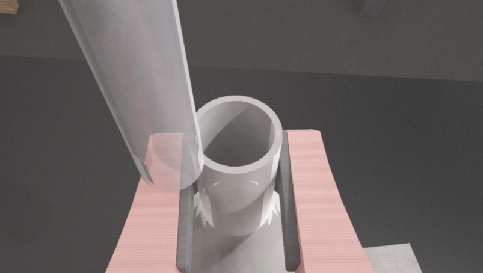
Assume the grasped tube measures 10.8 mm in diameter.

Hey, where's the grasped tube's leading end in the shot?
(171,162)
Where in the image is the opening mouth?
(235,131)
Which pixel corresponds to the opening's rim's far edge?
(229,101)
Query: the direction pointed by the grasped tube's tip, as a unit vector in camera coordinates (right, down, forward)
[0.02, 0.56, 0.83]
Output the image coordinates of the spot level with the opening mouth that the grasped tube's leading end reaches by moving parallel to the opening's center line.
(173,169)
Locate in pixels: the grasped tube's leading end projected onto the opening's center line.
(235,125)
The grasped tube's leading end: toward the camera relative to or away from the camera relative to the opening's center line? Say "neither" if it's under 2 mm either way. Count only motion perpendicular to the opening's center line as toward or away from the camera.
Toward
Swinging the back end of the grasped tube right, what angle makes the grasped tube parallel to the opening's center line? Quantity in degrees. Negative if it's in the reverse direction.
1
